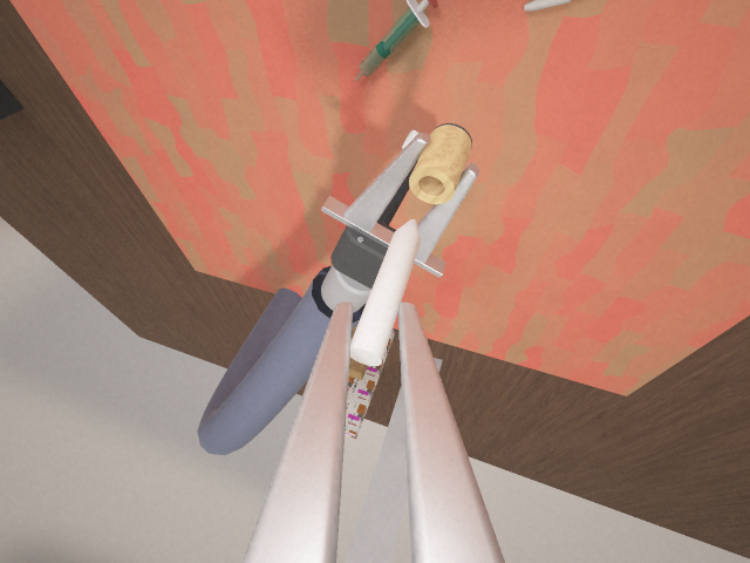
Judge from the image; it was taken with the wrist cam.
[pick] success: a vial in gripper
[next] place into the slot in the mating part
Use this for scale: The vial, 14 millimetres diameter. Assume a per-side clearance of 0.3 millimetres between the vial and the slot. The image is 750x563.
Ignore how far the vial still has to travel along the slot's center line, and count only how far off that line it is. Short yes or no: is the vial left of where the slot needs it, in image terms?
Yes
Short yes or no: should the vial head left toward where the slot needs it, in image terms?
No
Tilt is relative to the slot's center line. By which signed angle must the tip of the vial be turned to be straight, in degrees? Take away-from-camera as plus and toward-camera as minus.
-9°
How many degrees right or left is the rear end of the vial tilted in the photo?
3° right.
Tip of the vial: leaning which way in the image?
Left
